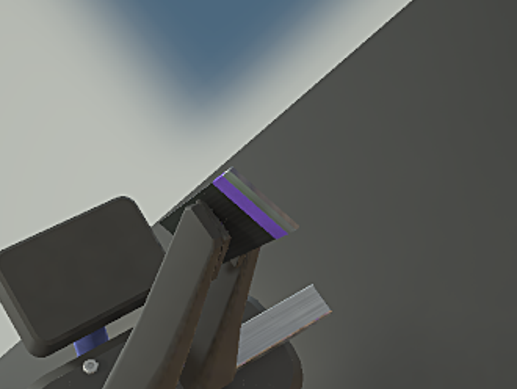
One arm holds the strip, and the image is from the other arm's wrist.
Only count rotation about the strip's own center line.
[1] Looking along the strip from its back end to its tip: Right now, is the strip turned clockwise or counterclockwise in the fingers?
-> clockwise

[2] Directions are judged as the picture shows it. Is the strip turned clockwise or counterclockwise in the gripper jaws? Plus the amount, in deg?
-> counterclockwise, 23°

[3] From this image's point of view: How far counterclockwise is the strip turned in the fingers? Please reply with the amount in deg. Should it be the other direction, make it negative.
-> 23

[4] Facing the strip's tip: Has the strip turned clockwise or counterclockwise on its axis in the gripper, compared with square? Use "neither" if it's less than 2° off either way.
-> counterclockwise
